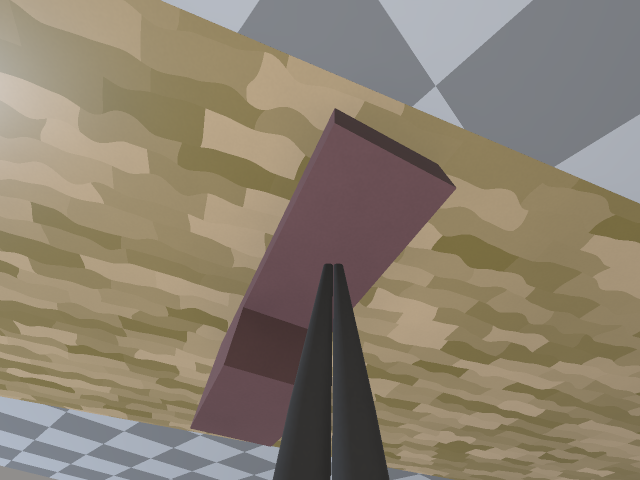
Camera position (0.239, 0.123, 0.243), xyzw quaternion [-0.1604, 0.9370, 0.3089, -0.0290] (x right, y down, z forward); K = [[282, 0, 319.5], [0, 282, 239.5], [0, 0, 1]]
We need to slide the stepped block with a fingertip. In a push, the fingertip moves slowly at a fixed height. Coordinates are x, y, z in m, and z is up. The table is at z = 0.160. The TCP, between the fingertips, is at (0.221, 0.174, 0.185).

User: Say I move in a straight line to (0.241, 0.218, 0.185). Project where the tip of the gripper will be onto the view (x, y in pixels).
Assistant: (237, 344)

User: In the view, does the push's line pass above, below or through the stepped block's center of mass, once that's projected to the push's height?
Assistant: Above it

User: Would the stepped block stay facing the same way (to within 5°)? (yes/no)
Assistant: no

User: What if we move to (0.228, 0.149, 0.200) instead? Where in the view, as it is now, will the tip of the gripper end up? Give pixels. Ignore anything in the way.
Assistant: (342, 223)

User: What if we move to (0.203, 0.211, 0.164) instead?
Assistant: (343, 309)
